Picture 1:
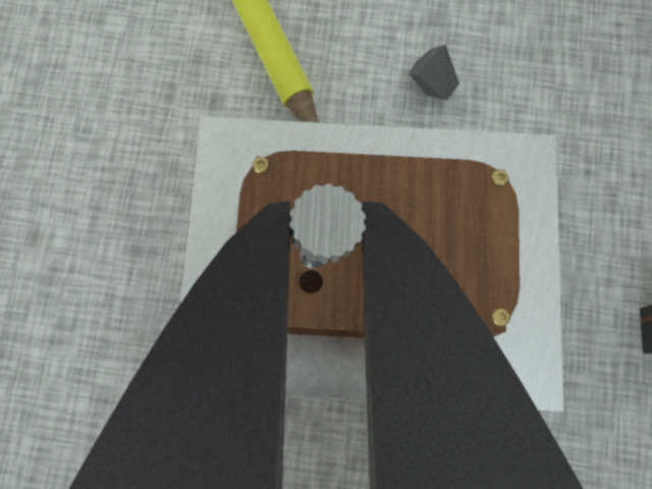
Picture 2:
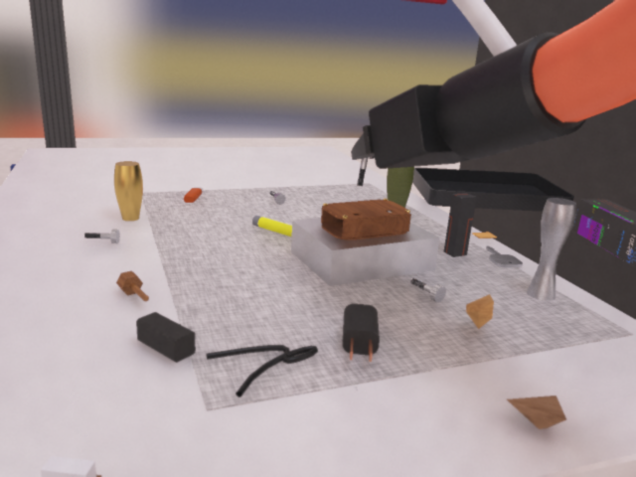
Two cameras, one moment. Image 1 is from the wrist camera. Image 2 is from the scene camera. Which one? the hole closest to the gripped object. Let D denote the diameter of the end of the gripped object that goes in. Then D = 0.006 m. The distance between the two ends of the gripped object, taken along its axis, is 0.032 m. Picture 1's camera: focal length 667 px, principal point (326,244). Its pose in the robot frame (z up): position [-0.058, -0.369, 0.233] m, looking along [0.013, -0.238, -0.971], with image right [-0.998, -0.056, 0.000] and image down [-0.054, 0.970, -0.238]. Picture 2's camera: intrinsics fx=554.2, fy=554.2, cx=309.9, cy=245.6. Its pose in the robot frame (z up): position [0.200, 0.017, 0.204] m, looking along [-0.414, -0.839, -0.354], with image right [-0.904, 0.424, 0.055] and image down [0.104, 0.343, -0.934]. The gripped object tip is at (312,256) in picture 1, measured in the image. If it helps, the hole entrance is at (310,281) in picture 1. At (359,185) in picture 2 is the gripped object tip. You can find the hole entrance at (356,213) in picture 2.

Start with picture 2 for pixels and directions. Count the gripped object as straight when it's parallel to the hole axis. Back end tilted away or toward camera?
away
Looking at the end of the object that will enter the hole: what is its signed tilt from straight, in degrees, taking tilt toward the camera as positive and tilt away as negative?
3.1°
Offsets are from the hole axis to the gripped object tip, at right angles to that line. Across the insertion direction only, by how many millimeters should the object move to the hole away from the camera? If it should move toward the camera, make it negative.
-1 mm
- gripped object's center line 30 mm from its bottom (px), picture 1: (326,223)
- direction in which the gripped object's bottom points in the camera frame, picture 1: [-0.11, 0.23, 0.97]
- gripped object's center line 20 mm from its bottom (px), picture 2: (363,163)
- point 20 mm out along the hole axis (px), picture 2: (358,192)
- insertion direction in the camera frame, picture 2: [-0.05, 0.93, 0.35]
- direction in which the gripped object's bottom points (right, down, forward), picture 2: [-0.15, 0.94, 0.31]
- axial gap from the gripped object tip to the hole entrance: 26 mm
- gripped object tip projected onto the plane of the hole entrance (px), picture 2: (357,213)
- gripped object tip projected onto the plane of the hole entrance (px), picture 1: (314,278)
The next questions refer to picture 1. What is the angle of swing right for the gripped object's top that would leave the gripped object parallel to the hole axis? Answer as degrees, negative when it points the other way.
-6.1
